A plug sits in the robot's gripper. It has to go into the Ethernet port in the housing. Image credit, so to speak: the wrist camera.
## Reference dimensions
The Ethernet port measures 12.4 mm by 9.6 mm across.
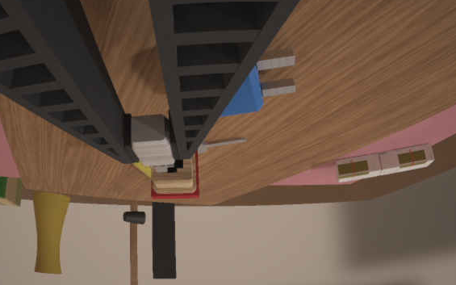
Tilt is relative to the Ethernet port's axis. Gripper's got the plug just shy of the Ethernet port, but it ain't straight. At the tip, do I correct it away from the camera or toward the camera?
Toward
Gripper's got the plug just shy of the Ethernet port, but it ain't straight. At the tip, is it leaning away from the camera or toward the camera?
Away
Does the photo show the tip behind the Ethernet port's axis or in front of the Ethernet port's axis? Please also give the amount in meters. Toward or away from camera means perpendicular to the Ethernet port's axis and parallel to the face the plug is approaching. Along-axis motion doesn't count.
in front, 0.0029 m
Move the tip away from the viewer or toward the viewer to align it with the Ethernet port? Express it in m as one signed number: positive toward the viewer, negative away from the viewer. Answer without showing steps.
-0.0029
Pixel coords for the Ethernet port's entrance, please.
[171, 162]
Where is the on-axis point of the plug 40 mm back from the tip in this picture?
[149, 132]
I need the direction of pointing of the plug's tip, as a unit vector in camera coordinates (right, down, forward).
[-0.02, 0.31, 0.95]
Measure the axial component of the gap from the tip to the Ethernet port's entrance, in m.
0.0143 m
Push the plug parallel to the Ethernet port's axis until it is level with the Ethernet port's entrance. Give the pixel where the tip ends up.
[165, 169]
